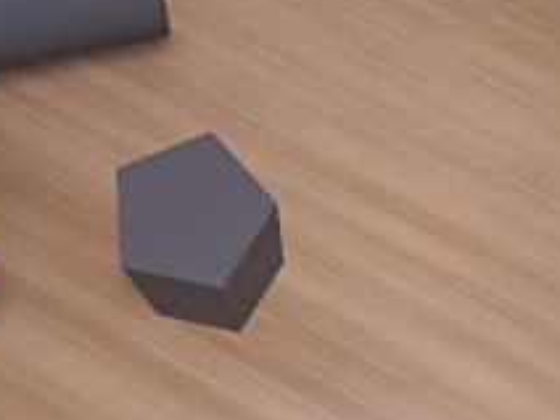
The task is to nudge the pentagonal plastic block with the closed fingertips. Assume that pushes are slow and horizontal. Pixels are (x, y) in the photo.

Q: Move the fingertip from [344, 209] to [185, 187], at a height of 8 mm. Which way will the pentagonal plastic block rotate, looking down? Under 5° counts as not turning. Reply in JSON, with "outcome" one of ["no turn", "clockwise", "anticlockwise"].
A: {"outcome": "anticlockwise"}
